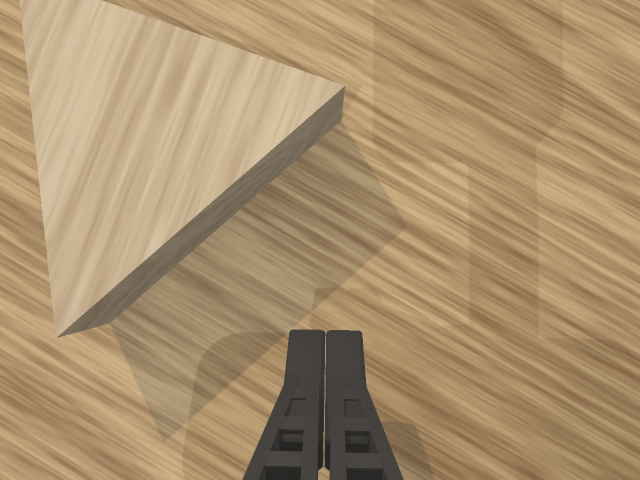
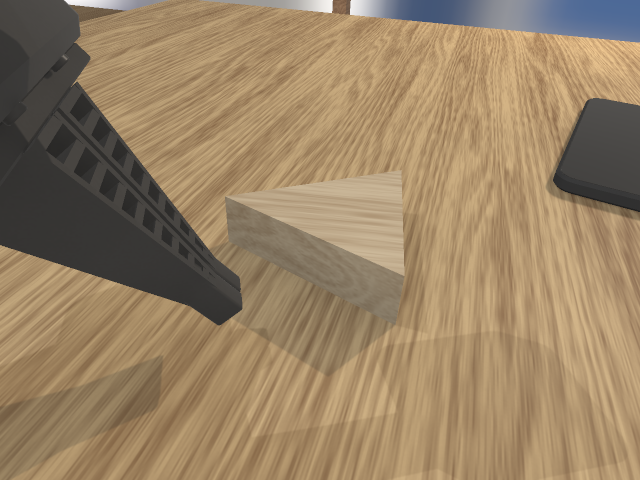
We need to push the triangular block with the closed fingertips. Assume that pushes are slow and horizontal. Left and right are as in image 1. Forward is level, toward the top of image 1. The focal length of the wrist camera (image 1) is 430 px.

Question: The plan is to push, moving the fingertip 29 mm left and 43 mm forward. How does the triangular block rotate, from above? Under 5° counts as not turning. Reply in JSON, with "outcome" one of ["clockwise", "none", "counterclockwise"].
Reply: {"outcome": "counterclockwise"}

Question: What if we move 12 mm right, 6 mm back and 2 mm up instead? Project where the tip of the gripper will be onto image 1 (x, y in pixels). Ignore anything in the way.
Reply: (381, 372)

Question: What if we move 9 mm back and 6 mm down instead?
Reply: (325, 379)
